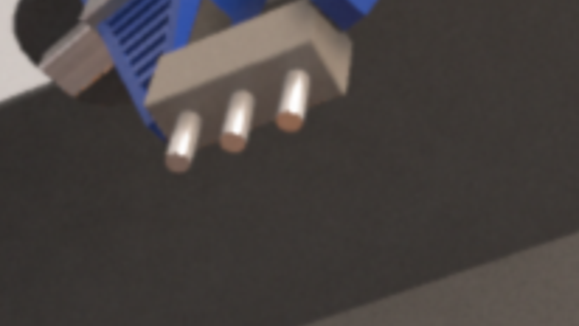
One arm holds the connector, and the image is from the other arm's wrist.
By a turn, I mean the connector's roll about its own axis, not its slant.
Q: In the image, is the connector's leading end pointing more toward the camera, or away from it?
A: toward
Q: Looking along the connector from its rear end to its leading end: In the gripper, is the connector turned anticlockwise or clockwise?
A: anticlockwise
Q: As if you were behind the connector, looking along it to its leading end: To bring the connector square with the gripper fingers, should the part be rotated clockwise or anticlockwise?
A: clockwise
